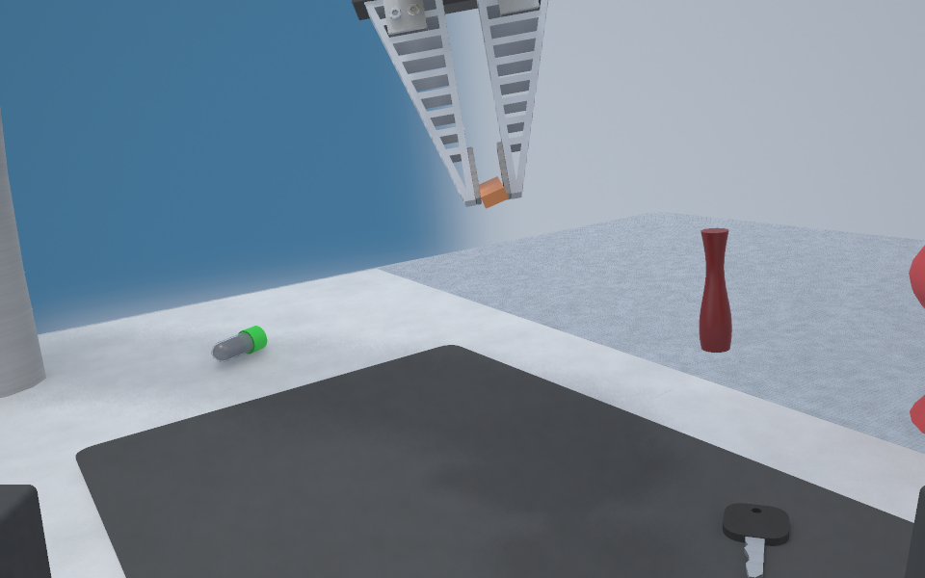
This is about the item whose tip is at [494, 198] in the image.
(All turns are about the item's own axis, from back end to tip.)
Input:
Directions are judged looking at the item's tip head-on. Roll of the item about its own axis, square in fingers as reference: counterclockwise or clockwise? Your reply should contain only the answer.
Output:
counterclockwise
